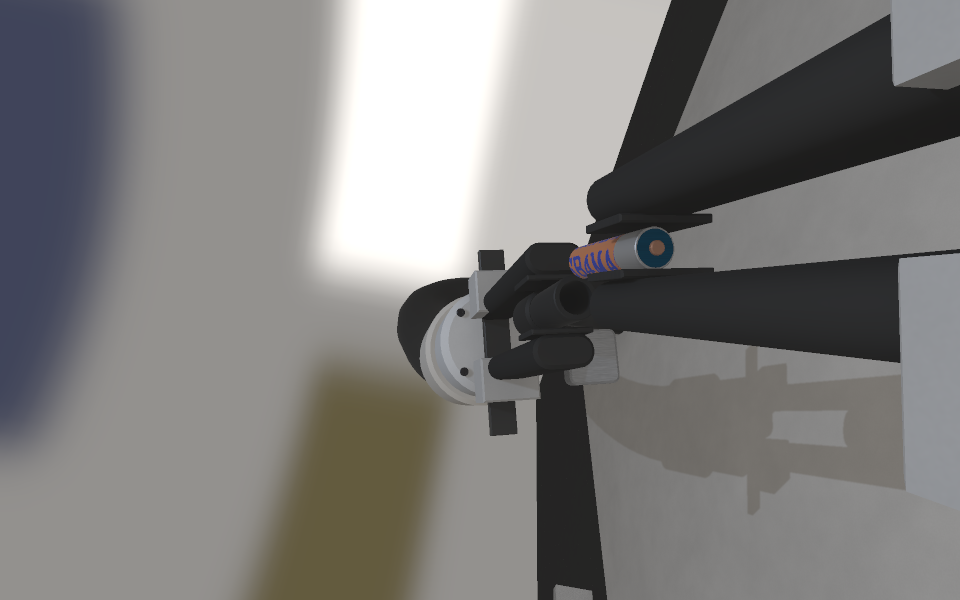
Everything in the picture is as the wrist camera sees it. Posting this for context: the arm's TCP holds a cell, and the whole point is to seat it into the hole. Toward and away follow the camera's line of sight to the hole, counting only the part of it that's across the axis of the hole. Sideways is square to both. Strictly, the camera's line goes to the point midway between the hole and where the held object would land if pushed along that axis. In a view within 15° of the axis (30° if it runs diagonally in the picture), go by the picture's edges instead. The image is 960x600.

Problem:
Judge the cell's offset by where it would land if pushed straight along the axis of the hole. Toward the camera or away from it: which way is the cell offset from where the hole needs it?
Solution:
Away

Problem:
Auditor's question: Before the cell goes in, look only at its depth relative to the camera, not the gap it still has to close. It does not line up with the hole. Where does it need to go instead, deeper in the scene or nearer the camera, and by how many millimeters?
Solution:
Nearer the camera, 5 mm

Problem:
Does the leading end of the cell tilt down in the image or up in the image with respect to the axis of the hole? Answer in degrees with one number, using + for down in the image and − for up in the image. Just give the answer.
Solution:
-9

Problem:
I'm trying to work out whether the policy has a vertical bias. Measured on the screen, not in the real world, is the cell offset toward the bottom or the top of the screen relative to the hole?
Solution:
Top
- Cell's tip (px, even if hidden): (583, 262)
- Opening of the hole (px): (576, 297)
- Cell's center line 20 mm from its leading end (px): (611, 256)
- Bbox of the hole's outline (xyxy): [559, 280, 592, 314]
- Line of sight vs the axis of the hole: 23°
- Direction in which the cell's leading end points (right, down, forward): [-0.19, 0.01, 0.98]
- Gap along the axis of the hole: 0.008 m
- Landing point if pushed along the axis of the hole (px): (574, 268)
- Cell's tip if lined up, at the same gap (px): (585, 293)
